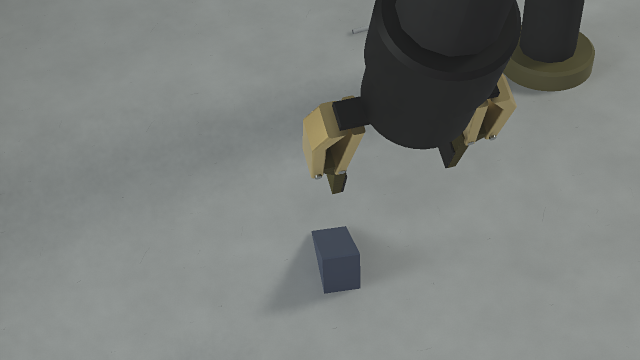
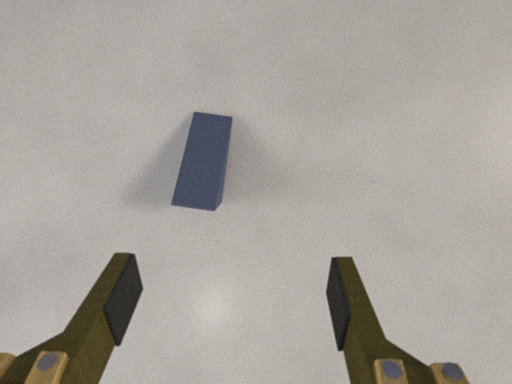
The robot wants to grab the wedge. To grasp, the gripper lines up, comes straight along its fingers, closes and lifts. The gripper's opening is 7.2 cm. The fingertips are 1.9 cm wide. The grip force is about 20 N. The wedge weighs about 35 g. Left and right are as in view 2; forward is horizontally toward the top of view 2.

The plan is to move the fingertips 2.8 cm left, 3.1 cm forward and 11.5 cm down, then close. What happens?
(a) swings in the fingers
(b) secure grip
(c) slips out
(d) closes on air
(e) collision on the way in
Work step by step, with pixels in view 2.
Open fingertips: [158, 173] and [258, 175]
Their height above the table: 1.3 cm
Way in: clear.
The fingers overlap it by 3.3 cm from their tips.
Width at the pads: 2.9 cm
Once gripped, the pads press on it head-on.
Weight: about 35 g
Center of mass: [203, 171]
The pads can hold that.
Answer: b
